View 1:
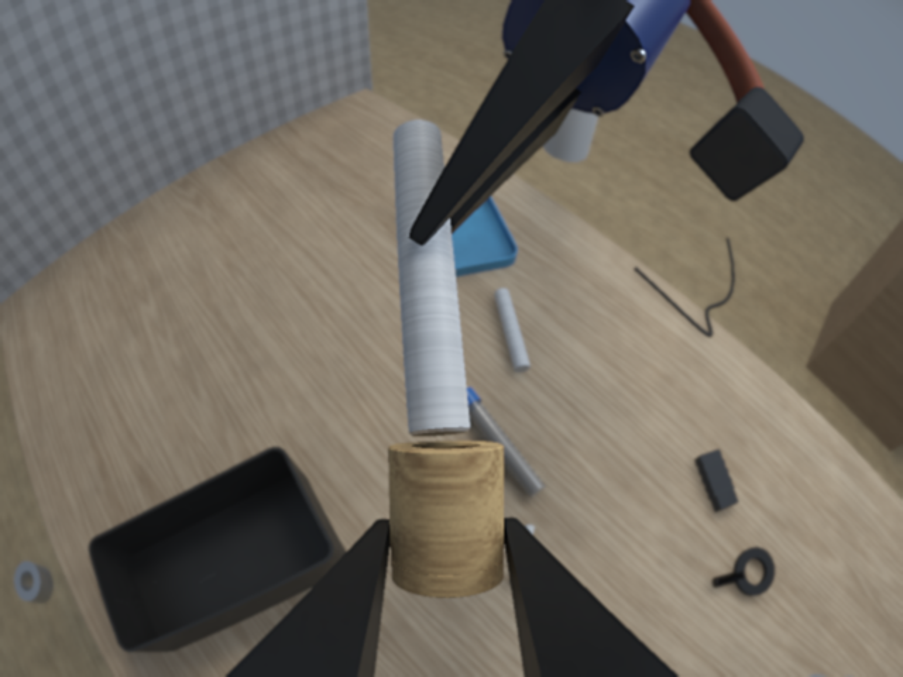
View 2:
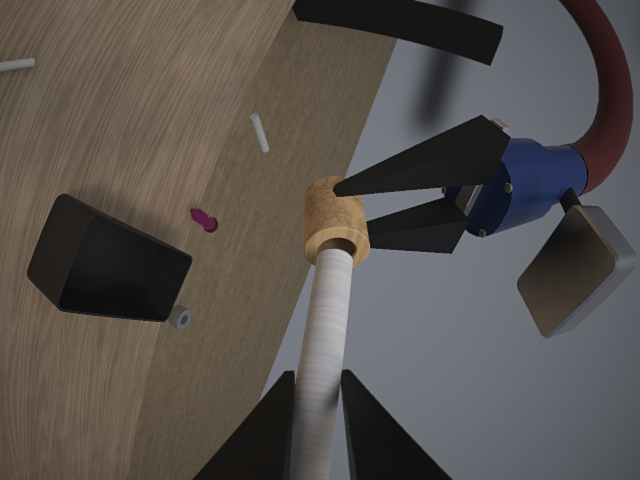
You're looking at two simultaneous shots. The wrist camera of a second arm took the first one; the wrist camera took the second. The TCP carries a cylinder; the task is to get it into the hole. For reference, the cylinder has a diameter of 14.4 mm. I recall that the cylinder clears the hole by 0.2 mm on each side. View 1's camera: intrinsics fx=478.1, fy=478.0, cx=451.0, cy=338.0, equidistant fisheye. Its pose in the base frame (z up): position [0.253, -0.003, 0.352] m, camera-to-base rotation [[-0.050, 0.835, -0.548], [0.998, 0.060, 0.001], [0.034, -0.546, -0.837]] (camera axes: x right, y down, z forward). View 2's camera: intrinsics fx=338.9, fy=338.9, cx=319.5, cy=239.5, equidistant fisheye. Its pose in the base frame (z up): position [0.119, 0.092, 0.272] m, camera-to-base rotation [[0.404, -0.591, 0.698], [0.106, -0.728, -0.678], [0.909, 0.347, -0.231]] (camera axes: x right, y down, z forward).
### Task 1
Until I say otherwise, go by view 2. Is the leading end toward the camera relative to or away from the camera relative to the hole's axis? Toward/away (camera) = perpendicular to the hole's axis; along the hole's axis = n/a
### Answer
Away
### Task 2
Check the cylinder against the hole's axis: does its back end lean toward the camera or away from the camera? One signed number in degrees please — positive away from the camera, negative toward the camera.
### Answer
3
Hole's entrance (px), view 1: (445, 445)
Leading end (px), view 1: (439, 433)
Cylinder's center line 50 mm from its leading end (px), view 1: (424, 240)
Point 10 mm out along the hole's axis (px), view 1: (445, 402)
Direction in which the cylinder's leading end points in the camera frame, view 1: [0.09, 0.96, -0.27]
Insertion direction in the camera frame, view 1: [0.01, 0.99, -0.13]
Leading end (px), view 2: (335, 258)
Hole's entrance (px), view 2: (337, 251)
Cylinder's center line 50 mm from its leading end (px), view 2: (318, 381)
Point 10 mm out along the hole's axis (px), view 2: (338, 270)
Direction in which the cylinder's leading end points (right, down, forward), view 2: [0.13, -0.77, 0.63]
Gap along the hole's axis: 2.7 mm
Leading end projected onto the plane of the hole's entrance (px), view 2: (334, 253)
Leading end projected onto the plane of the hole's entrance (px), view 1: (439, 445)
